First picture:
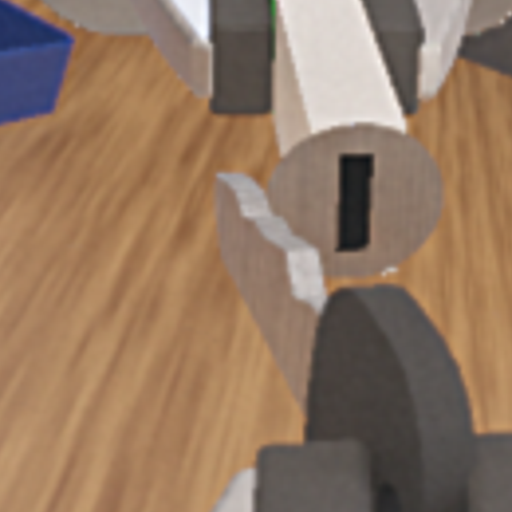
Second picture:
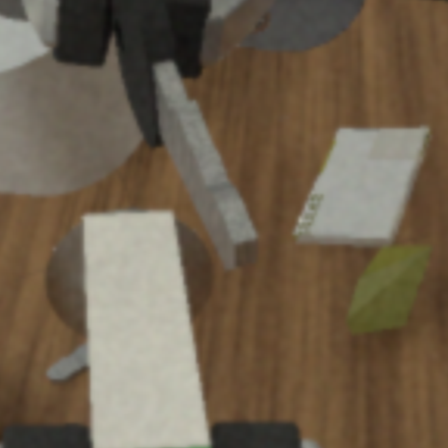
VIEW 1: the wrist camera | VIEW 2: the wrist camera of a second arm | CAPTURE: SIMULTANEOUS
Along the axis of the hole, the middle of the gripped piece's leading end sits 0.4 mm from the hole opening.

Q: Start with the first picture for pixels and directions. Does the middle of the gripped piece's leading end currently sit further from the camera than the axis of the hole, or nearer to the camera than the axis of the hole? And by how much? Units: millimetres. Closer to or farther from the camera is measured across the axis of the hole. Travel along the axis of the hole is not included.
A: Nearer, 3.9 mm
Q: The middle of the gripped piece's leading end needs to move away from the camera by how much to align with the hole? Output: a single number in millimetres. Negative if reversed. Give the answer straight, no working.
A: 3.9
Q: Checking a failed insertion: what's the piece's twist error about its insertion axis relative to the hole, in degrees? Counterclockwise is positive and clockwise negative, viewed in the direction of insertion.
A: -5.7°
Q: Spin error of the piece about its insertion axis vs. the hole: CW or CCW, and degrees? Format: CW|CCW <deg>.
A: CW 5.7
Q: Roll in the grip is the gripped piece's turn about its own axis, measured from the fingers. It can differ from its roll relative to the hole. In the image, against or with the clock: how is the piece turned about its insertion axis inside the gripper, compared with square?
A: with the clock
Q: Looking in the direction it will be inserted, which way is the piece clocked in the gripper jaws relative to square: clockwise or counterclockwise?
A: Clockwise
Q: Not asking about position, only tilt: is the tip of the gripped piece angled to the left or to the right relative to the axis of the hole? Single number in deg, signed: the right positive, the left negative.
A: -10.9
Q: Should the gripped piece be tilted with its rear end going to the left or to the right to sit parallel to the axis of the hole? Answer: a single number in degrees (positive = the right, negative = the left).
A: -10.9
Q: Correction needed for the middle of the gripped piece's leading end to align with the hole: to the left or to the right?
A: Right
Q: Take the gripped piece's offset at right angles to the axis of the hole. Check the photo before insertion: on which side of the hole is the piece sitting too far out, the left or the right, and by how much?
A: The left, 9.4 mm
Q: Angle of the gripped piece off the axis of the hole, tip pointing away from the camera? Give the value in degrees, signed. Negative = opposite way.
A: 1.7
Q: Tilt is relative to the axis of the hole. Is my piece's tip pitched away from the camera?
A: Yes.
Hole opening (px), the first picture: (354, 203)
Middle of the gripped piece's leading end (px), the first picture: (228, 188)
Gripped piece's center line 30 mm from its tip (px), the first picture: (354, 408)
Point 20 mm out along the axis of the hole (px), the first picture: (397, 356)
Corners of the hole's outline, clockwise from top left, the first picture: (339, 153), (374, 152), (368, 250), (335, 251)
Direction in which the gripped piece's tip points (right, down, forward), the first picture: [-0.34, -0.51, 0.79]
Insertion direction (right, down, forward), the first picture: [-0.17, -0.58, 0.80]
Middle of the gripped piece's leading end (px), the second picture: (246, 252)
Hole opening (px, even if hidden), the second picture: (129, 280)
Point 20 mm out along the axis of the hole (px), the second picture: (118, 161)
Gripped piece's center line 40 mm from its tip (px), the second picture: (133, 32)
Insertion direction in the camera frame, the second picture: [0.06, 0.60, -0.79]
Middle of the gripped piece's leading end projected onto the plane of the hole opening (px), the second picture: (247, 255)
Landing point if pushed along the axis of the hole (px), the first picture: (227, 185)
